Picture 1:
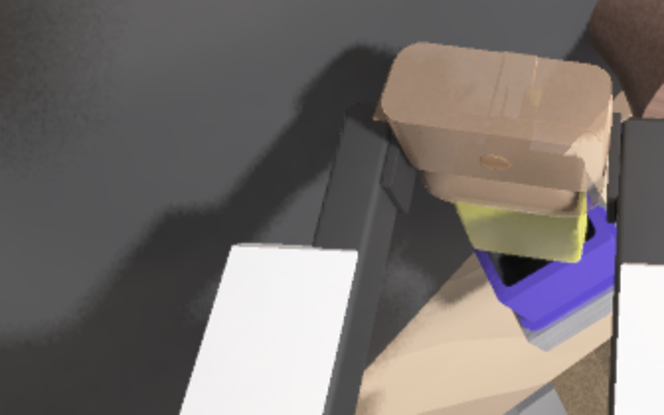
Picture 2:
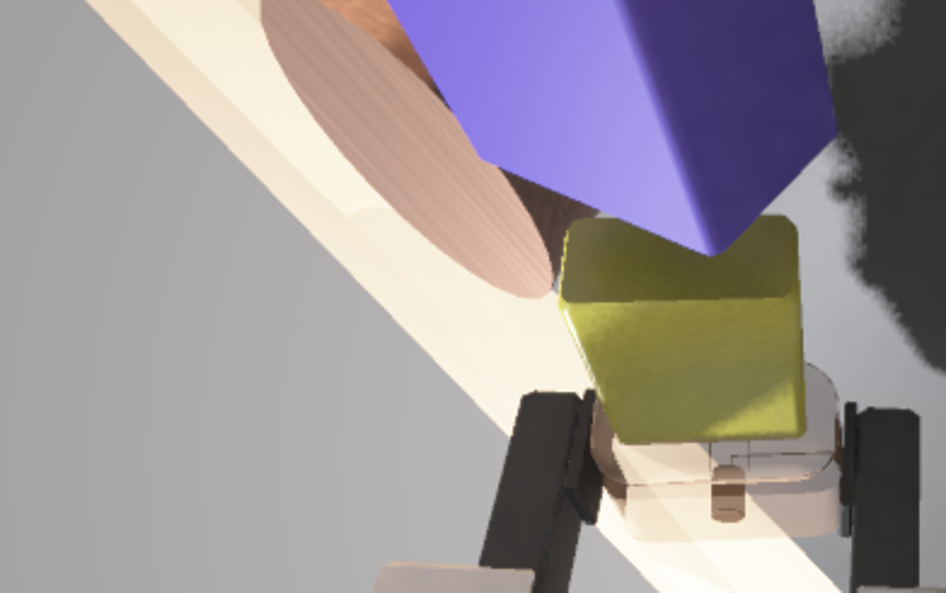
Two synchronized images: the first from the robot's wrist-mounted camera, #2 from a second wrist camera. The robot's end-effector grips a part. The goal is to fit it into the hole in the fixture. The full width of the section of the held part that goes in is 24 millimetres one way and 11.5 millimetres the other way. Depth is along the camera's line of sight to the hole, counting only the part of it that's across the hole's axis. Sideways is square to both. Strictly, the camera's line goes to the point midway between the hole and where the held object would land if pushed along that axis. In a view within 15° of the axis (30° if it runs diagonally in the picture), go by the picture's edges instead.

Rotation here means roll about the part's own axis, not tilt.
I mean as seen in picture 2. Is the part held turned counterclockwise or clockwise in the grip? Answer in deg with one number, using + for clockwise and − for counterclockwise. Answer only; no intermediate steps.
-6
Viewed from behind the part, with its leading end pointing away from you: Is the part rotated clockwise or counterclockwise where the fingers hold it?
Clockwise
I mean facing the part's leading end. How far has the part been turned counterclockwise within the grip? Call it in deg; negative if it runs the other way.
6
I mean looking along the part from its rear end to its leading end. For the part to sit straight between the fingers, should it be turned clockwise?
No
